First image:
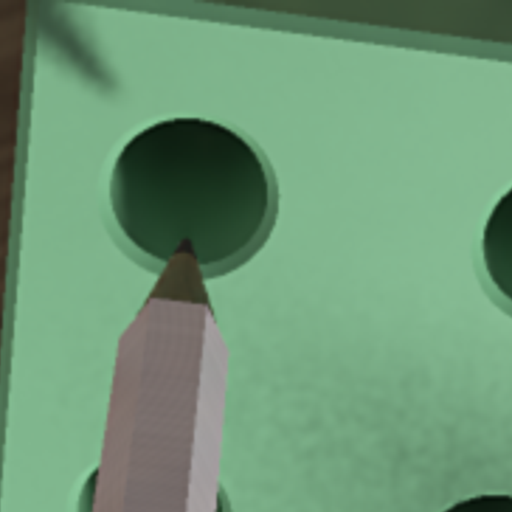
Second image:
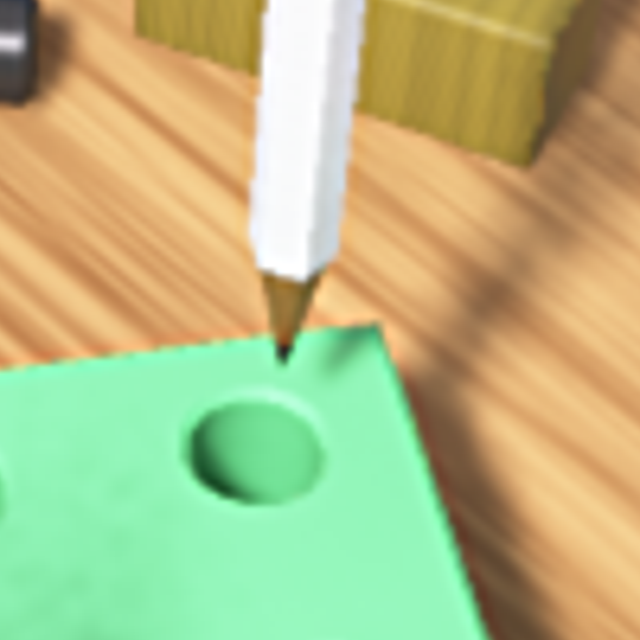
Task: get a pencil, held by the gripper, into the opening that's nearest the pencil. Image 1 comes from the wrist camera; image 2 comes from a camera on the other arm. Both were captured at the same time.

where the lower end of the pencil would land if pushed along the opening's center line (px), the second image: [273, 444]
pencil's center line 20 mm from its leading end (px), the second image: [296, 216]
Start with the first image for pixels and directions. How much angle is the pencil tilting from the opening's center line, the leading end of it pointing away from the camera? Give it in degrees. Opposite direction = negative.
0
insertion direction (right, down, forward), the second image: [0.01, 0.68, 0.73]
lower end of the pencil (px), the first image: [186, 242]
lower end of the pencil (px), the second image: [282, 365]
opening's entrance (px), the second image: [255, 445]
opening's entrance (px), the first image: [188, 198]
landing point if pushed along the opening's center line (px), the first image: [193, 178]
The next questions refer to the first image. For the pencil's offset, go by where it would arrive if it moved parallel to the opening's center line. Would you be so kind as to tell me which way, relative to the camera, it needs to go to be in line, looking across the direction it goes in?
Away from the camera
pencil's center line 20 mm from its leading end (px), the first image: [171, 369]
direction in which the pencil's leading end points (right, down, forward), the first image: [0.04, -0.62, 0.79]
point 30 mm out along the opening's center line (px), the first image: [166, 377]
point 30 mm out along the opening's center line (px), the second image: [276, 229]
